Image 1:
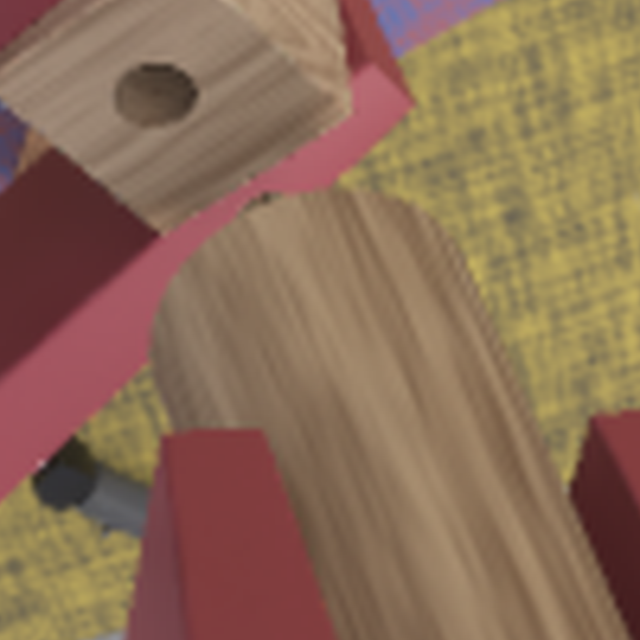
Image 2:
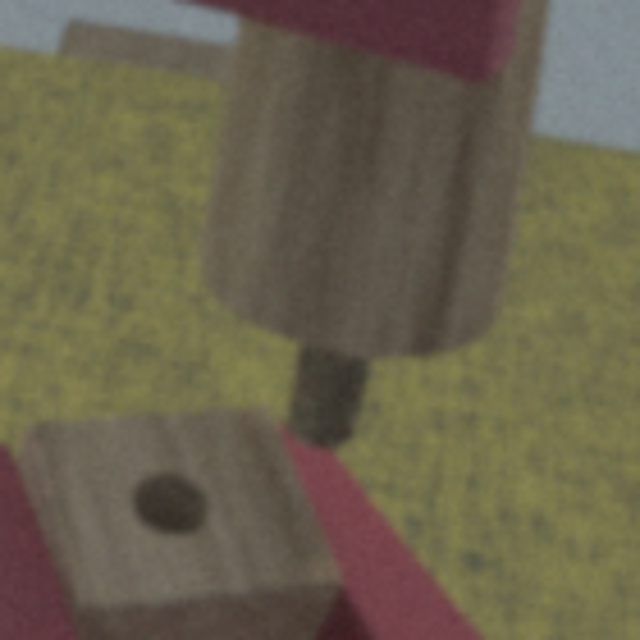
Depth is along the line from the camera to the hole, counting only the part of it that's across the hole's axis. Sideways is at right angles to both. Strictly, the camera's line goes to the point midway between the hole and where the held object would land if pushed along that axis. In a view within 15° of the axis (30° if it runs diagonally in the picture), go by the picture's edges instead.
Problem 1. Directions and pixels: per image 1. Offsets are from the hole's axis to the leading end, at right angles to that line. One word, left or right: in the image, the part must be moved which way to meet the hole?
left
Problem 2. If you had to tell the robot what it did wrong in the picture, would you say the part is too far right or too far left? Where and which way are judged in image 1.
I'd say it's too far right.
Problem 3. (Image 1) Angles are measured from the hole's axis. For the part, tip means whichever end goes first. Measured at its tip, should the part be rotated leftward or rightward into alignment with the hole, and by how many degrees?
Rightward, 10°
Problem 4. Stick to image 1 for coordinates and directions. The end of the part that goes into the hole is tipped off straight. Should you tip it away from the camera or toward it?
toward
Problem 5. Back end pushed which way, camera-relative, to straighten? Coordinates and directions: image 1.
Away from the camera.
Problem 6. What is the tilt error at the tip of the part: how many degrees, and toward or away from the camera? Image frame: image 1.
9° away from the camera
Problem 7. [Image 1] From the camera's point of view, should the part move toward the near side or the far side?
Toward the near side.
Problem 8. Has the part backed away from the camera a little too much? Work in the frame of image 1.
Yes
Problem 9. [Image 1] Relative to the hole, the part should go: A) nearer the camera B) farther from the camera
A
